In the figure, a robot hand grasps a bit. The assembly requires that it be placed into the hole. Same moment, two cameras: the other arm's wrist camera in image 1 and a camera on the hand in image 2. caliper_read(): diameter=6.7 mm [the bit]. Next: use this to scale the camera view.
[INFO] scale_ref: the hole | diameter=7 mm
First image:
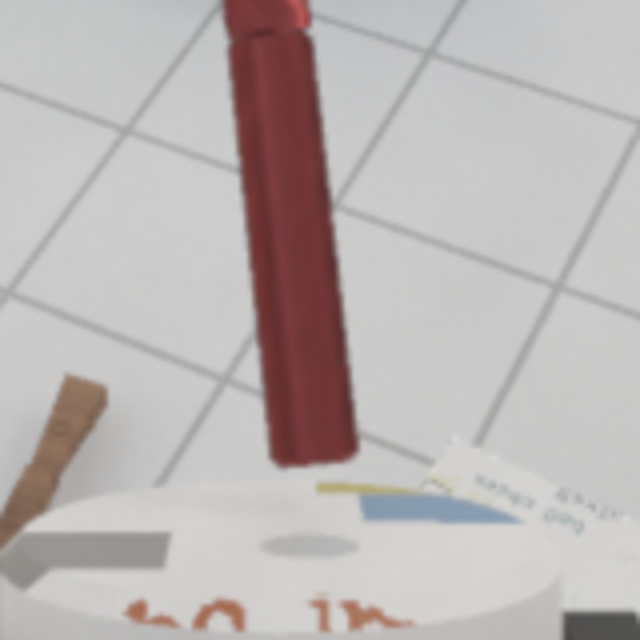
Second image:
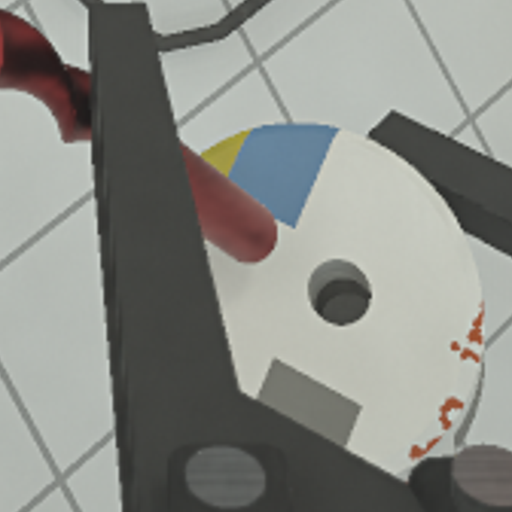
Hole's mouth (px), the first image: (309, 546)
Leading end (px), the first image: (315, 465)
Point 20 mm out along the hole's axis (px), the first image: (307, 250)
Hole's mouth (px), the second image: (339, 292)
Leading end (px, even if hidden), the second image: (250, 233)
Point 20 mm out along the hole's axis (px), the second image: (325, 249)
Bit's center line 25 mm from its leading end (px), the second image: (174, 178)
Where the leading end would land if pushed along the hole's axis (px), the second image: (254, 240)
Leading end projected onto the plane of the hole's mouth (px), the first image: (316, 511)
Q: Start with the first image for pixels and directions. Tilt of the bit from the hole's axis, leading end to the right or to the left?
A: Right
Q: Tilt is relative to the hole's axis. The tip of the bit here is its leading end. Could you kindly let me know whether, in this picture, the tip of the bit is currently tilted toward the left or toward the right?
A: The tip is tilted toward the right.
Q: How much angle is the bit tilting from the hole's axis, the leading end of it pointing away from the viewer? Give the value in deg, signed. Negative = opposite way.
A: -10
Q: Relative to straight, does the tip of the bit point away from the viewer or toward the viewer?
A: toward
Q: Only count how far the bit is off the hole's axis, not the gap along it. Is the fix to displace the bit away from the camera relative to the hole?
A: No
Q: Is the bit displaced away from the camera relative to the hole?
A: Yes
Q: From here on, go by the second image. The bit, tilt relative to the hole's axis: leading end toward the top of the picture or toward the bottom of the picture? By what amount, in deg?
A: 0 deg
